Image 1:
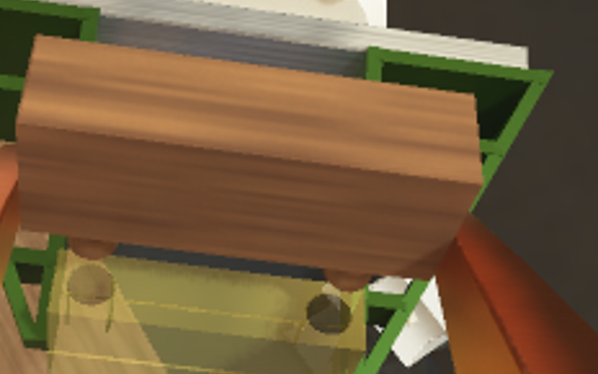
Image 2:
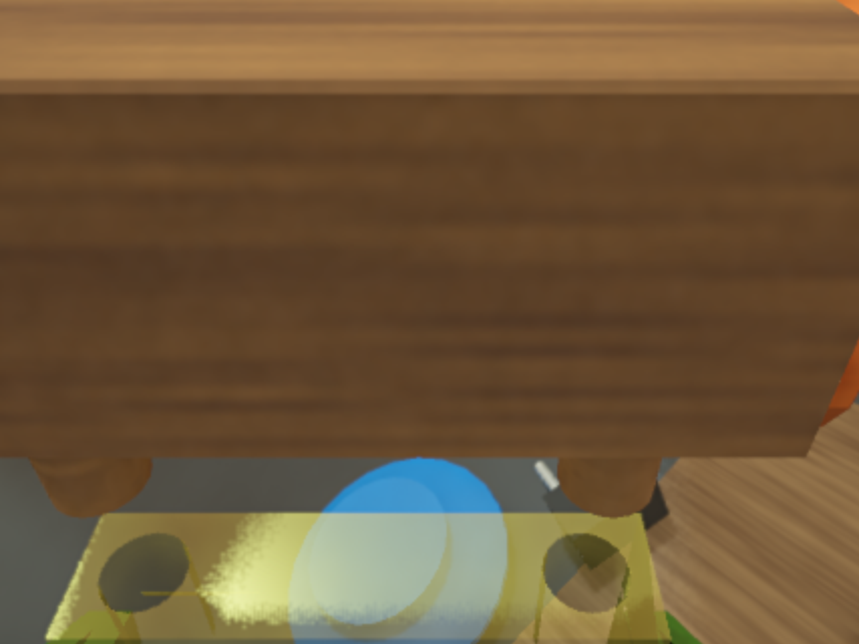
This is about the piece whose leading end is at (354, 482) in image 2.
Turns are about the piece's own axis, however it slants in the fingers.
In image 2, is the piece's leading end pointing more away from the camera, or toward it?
Away
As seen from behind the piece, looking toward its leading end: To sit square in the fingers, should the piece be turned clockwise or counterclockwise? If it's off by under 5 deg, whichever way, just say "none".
none
